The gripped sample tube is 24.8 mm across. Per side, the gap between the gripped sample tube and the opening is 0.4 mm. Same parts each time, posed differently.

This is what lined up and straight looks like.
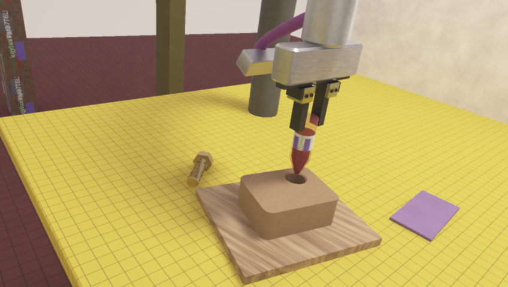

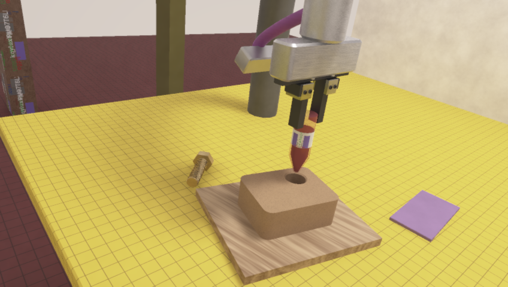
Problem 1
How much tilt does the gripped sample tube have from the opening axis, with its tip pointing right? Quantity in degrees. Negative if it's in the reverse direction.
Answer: 0
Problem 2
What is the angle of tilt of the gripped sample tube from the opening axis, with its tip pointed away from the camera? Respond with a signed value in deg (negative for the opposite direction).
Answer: 0
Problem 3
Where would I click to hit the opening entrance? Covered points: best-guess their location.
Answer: [295, 177]
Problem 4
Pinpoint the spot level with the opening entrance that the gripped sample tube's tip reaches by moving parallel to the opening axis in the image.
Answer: [294, 178]
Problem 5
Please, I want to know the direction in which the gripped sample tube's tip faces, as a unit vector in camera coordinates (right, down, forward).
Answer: [-0.11, 0.89, 0.43]

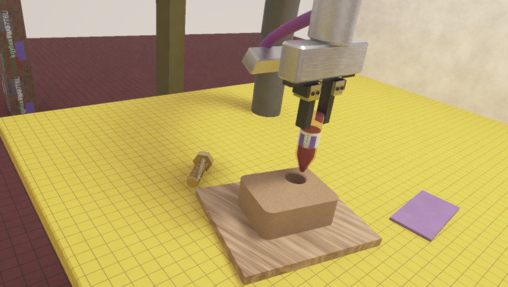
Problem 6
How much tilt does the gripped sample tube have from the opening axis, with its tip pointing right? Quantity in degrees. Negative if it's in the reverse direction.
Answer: 0
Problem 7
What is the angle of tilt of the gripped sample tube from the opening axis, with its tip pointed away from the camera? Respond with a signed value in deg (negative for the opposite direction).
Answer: 0
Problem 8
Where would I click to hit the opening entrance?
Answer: [295, 177]
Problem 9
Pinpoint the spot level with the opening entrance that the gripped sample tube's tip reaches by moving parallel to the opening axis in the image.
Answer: [300, 176]
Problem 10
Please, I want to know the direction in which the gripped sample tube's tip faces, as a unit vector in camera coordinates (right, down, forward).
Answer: [-0.11, 0.89, 0.44]

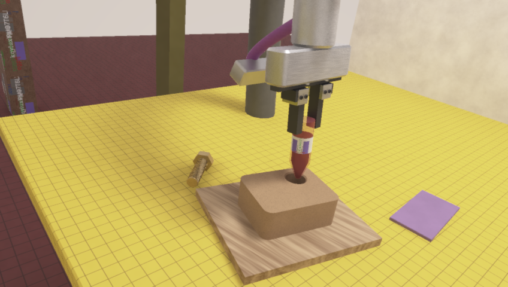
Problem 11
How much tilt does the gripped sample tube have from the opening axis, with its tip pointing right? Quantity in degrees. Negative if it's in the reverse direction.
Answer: 4
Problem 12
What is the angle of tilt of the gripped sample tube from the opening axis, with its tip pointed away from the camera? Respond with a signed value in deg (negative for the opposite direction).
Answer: -3
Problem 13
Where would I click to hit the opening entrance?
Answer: [295, 177]
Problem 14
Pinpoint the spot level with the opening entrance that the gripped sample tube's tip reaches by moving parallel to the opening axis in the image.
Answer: [297, 178]
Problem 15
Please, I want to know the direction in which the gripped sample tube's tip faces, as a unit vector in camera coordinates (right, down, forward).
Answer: [-0.05, 0.92, 0.39]

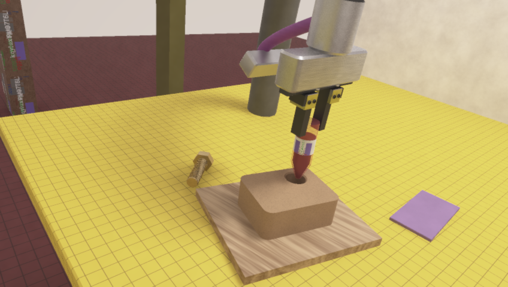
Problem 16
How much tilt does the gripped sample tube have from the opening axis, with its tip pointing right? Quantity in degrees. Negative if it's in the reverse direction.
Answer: 0
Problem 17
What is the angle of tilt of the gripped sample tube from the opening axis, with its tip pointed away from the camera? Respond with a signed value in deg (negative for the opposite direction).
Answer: 0
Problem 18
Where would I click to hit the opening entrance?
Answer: [295, 177]
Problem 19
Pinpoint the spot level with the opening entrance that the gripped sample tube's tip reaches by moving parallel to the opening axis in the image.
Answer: [297, 178]
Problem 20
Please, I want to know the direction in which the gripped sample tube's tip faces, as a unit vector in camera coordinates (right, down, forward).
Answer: [-0.11, 0.89, 0.44]

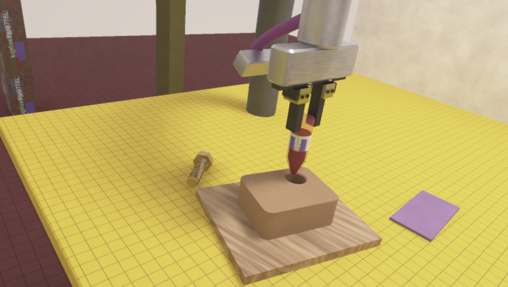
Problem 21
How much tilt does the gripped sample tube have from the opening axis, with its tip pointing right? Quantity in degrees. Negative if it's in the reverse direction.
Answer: 0
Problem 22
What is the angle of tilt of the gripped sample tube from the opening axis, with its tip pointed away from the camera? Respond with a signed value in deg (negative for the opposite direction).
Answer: 0
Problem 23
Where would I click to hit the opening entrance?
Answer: [295, 177]
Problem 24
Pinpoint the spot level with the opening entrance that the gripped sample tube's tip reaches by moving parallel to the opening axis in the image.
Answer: [292, 176]
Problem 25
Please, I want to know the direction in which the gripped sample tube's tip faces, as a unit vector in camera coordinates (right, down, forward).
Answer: [-0.12, 0.89, 0.43]

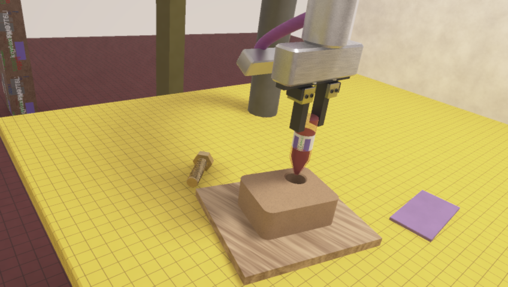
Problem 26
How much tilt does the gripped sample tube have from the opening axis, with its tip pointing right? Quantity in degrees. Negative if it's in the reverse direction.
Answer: 0
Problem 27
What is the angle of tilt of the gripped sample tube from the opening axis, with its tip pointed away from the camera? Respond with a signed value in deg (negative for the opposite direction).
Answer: 0
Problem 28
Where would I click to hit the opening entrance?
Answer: [295, 177]
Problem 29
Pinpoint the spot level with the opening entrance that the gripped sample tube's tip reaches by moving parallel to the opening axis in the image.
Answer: [295, 177]
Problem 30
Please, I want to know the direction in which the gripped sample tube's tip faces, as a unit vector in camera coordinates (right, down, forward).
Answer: [-0.12, 0.89, 0.45]
